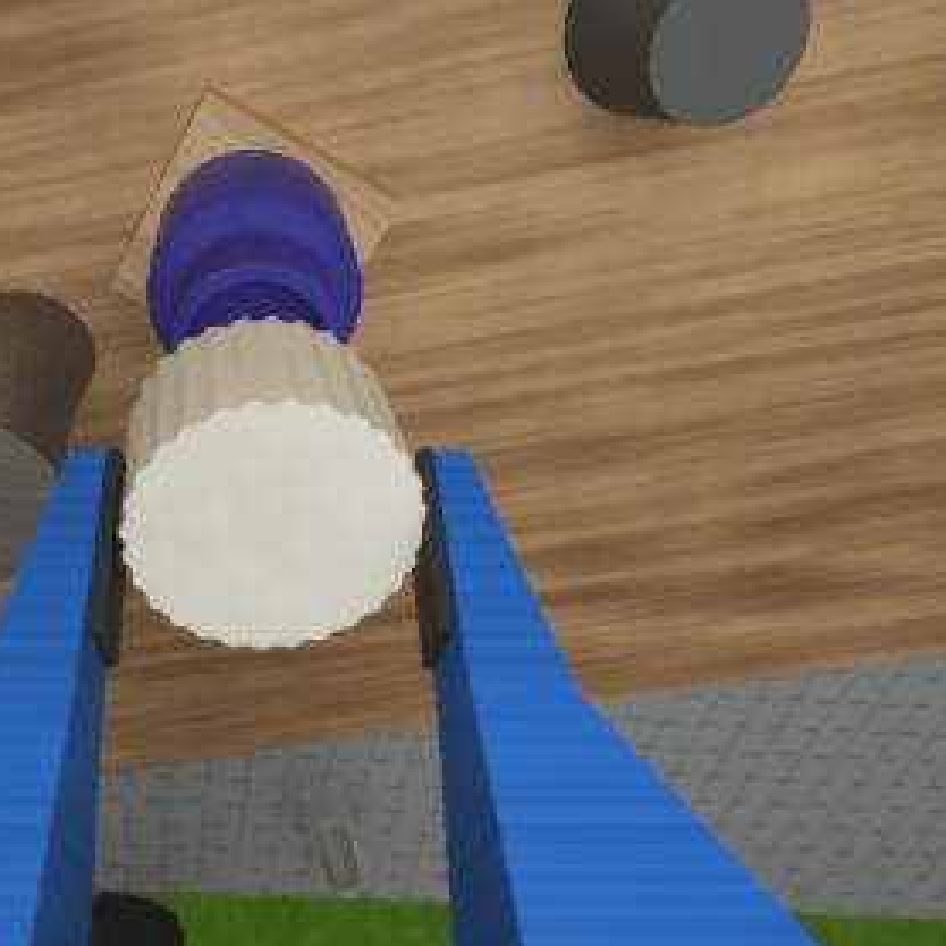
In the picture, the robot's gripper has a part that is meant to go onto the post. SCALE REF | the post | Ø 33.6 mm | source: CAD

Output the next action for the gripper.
Tilt the part's tail end 3.4 degrees left, pivoting on its leading end. Move the part 7.2 mm away from the camera. Then push it straight on.
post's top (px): x=257, y=347
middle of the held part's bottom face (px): x=259, y=438
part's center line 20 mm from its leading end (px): x=272, y=517
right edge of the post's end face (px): x=340, y=344
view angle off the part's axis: 31.2 degrees
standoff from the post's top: 43.5 mm
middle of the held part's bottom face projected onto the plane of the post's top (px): x=254, y=313
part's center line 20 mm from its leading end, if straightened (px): x=263, y=522
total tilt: 3.9 degrees
